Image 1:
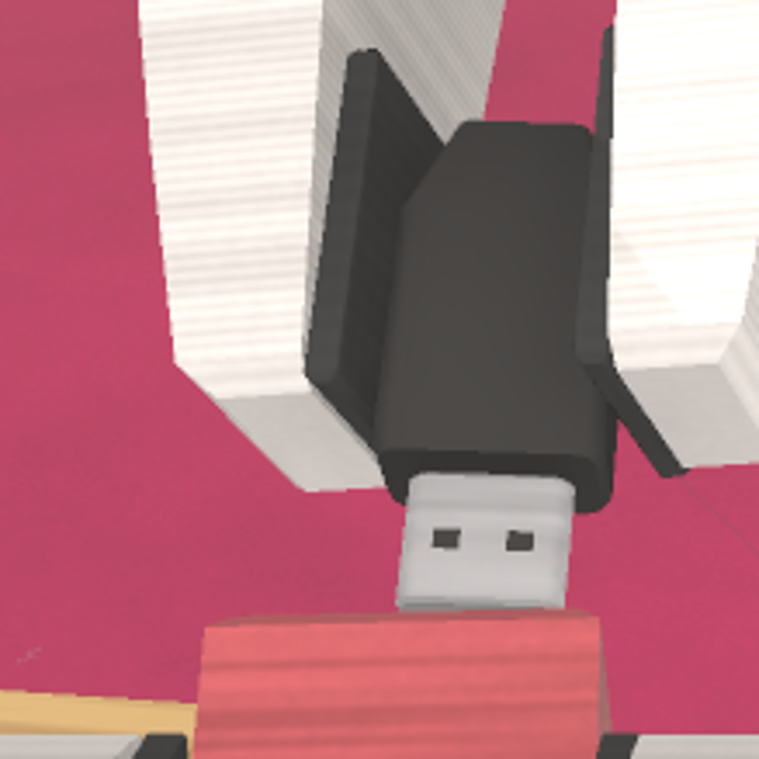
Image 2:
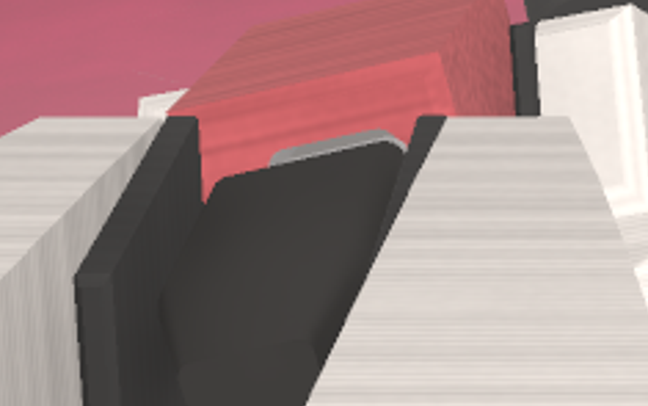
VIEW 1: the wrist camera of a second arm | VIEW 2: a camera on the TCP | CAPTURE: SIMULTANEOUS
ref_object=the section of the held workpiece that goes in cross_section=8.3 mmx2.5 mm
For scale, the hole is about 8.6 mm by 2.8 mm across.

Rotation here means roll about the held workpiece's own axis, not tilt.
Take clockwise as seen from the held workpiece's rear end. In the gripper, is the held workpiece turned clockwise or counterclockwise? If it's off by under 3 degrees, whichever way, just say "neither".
counterclockwise
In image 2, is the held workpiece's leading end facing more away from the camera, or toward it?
away
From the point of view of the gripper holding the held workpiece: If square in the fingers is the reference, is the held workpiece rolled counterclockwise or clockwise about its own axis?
counterclockwise
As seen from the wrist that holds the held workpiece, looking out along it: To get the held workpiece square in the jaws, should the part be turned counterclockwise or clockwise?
clockwise
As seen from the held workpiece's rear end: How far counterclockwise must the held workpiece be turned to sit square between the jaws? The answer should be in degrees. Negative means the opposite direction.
-14
